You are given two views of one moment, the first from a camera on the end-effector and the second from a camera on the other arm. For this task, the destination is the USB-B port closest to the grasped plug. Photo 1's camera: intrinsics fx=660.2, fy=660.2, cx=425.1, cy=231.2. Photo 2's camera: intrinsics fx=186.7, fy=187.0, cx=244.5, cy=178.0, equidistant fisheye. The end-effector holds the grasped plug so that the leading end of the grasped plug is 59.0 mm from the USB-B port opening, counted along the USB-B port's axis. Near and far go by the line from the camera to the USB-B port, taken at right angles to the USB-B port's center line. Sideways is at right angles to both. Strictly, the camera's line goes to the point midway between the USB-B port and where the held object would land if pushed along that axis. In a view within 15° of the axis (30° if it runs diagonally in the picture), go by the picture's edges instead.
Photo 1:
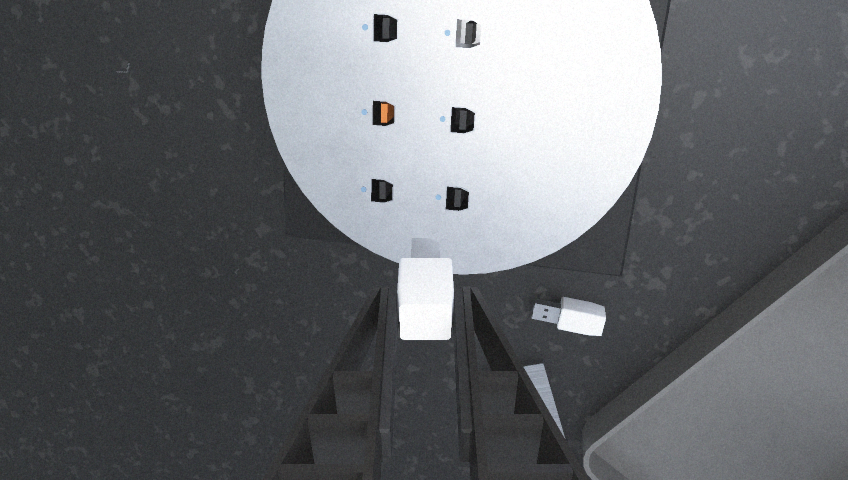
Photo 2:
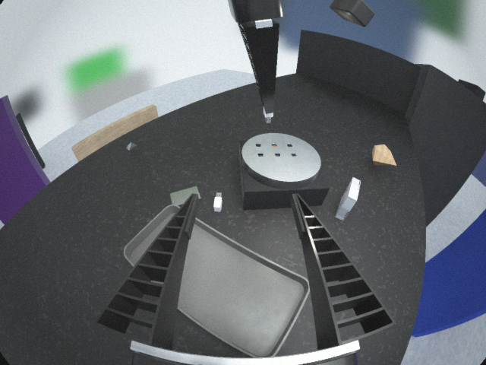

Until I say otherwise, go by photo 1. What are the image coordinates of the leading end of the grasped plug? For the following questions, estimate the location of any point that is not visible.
(425, 250)
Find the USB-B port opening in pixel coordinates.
(457, 199)
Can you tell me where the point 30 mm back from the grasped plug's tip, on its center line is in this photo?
(425, 318)
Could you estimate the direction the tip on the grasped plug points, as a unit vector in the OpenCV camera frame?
[0.00, -0.48, 0.87]
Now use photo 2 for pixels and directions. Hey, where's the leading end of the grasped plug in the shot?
(267, 121)
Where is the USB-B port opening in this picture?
(260, 154)
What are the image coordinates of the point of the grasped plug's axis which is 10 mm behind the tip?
(268, 115)
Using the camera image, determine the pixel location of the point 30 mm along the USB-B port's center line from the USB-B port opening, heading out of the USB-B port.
(262, 138)
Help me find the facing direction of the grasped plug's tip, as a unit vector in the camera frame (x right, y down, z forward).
[0.07, 0.57, 0.82]
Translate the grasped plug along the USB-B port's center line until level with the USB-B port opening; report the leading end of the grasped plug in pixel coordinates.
(264, 154)
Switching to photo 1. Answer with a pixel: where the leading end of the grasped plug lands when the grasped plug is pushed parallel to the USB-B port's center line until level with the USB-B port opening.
(457, 183)
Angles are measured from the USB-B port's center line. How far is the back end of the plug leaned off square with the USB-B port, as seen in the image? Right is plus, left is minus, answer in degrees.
12°
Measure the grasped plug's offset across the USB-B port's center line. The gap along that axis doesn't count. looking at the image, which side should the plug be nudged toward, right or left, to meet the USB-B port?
right
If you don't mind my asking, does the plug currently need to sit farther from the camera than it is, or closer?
farther
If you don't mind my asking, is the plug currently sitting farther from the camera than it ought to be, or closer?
closer
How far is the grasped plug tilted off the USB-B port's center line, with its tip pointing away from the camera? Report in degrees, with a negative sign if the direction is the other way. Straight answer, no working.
-2
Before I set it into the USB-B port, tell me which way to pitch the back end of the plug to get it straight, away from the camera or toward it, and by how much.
Toward the camera by 2°
